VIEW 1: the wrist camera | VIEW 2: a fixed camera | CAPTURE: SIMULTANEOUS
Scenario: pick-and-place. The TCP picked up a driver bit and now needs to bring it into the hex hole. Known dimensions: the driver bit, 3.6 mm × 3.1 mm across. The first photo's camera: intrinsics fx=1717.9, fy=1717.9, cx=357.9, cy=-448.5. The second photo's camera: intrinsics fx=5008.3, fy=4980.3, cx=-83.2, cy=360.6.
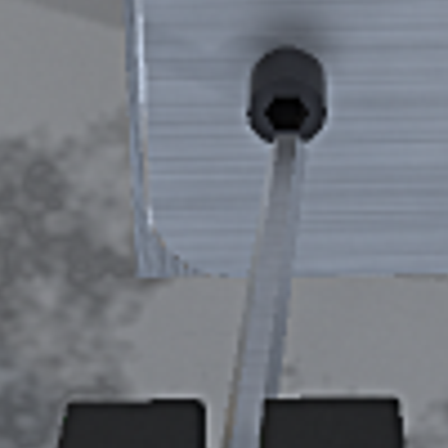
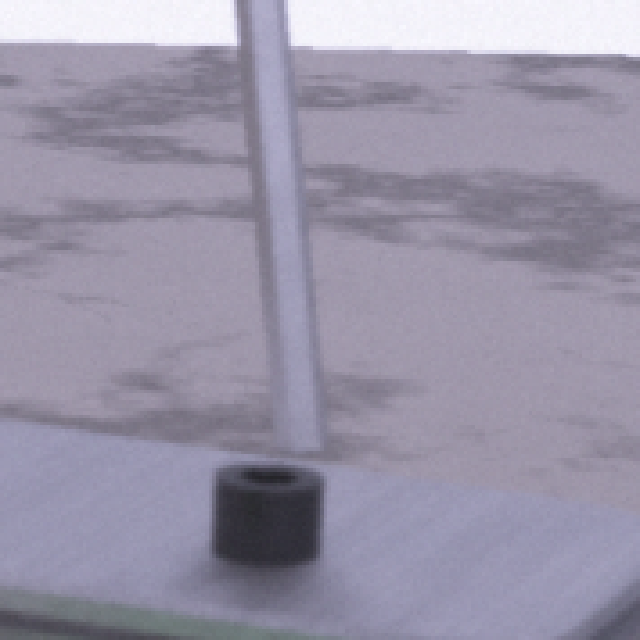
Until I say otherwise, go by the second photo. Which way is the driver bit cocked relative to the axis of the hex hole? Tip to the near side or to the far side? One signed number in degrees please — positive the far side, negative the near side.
0

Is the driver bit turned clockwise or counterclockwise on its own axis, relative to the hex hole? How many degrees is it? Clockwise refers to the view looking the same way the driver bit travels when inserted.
Hard to tell from this view: probably between 17° clockwise and 11° counterclockwise. A closer look or another angle would help.

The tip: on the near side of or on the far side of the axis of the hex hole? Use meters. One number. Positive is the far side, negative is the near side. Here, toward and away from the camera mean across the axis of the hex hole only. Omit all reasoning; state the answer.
-0.0006

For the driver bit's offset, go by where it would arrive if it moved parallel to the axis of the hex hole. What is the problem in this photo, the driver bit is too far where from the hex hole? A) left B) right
B

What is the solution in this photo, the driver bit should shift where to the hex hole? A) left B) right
A

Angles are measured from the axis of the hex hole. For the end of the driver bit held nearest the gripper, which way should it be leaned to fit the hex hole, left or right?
right

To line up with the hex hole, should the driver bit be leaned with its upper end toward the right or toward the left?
Its upper end should be leaned toward the right.
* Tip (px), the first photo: (288, 148)
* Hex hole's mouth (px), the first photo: (286, 113)
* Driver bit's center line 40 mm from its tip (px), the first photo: (250, 421)
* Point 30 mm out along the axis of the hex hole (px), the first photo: (279, 337)
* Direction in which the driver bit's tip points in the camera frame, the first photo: [0.03, -0.15, 0.99]
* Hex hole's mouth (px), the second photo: (269, 476)
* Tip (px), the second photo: (303, 449)
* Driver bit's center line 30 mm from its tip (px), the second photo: (261, 15)
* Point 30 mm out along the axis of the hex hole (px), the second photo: (290, 43)
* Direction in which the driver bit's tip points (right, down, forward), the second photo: [0.11, 0.97, 0.22]
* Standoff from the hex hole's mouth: 0.0022 m
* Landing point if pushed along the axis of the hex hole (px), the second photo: (301, 480)
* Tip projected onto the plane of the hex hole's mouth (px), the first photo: (288, 134)
